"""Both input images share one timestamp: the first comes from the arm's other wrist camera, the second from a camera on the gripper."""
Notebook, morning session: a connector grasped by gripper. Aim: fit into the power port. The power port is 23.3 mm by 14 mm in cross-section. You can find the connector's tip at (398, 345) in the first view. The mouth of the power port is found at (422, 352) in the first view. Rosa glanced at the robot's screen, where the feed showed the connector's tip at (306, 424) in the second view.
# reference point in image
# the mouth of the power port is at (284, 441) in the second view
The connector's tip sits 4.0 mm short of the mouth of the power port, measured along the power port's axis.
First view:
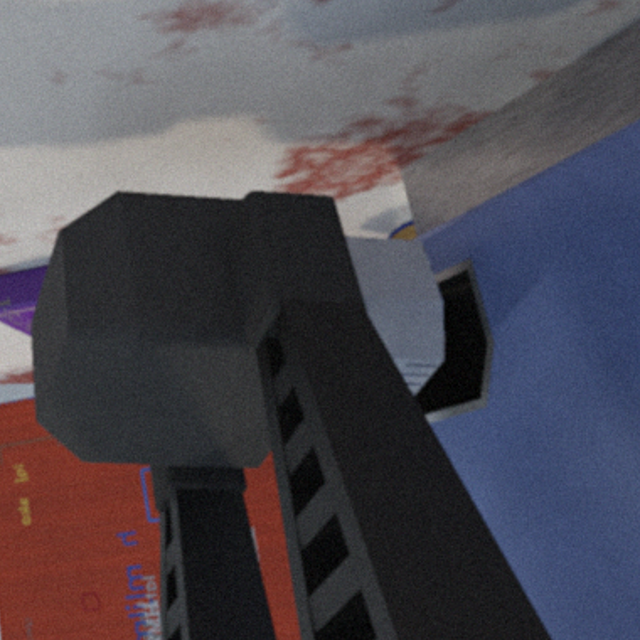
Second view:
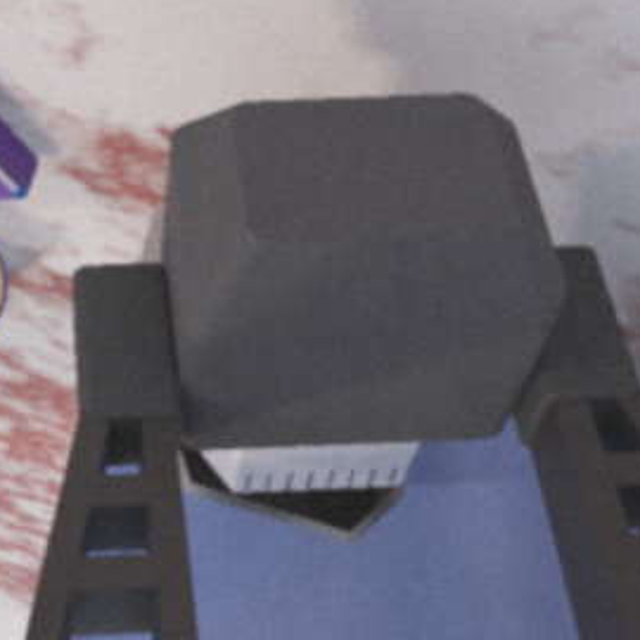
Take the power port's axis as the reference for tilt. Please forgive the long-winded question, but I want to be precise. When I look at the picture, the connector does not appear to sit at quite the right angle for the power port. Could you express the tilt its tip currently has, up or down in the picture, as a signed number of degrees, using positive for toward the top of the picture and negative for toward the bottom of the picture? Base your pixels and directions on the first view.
-6°
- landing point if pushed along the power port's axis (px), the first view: (427, 343)
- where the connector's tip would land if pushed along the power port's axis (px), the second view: (297, 437)

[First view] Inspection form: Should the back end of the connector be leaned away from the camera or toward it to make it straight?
The back end should be leaned 8° toward the camera.

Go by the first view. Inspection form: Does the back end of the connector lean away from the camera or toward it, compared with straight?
The back end leans 8° away from the camera.

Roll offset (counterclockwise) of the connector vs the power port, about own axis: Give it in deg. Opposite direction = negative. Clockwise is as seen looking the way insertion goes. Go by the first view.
+19
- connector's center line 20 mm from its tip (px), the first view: (236, 337)
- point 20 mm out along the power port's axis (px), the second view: (328, 371)

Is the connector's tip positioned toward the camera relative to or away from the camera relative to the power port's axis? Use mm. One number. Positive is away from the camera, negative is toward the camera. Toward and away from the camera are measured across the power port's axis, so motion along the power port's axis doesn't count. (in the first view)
-1.1

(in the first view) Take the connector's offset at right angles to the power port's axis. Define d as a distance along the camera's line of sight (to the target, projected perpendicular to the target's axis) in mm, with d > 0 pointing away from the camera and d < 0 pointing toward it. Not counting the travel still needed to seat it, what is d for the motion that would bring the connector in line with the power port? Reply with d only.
1.1
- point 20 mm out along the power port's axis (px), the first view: (275, 363)

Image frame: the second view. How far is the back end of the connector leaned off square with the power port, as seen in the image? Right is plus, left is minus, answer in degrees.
-4°

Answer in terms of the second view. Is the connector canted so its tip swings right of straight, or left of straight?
Right
